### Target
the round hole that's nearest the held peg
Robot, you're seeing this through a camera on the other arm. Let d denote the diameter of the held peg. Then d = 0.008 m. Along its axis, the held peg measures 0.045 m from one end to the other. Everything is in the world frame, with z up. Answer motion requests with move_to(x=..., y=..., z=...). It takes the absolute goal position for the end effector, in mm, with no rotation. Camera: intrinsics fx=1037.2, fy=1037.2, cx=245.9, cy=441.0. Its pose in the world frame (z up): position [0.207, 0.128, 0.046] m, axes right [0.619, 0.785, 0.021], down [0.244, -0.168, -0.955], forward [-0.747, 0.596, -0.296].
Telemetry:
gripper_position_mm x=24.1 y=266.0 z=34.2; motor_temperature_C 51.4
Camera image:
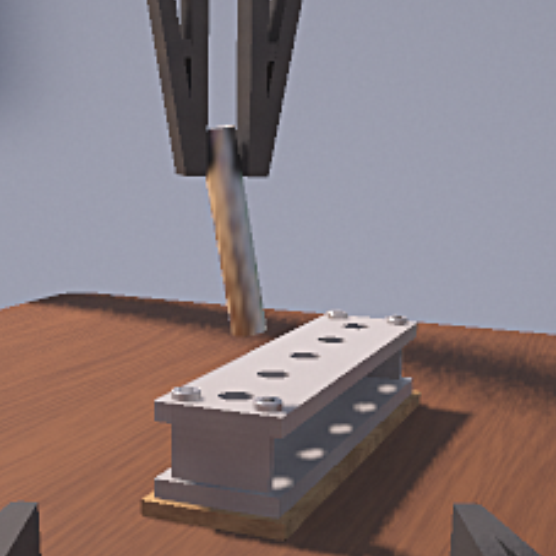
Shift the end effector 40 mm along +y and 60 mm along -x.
move_to(x=-35.9, y=306.0, z=34.2)
